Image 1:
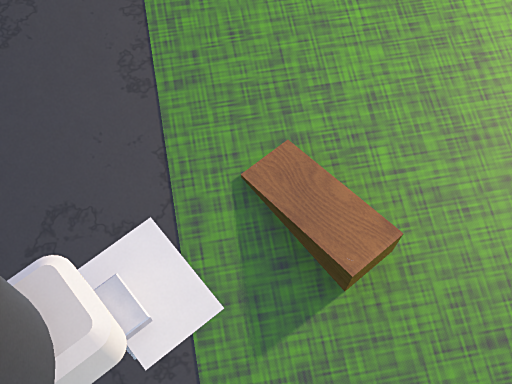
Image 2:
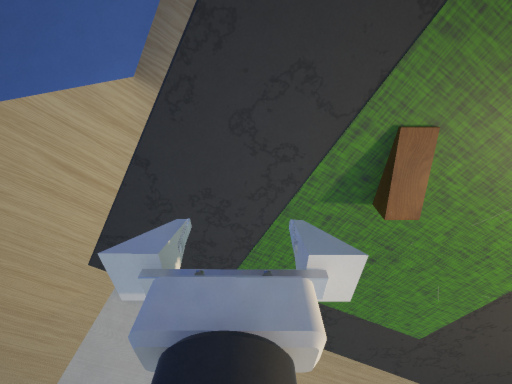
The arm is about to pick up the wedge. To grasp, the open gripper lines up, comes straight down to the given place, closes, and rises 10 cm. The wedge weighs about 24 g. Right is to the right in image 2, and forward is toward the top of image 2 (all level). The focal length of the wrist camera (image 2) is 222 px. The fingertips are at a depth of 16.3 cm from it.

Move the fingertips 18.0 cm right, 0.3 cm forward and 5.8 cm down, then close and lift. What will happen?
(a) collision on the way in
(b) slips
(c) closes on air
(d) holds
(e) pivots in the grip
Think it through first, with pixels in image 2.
Open fingertips: (395, 180) and (471, 180)
Their height above the table: 0.6 cm
Way in: a finger hits the wedge at (400, 189).
Answer: a

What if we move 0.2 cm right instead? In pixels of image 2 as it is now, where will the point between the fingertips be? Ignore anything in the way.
(242, 223)

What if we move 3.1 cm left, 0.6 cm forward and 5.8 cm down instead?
(210, 178)

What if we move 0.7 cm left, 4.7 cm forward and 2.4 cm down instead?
(230, 150)

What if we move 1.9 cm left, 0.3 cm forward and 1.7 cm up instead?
(209, 236)

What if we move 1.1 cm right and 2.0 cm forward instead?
(254, 200)

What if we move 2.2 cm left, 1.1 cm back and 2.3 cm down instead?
(216, 215)

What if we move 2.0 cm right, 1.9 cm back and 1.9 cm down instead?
(265, 226)

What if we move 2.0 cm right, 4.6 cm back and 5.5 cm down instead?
(263, 223)
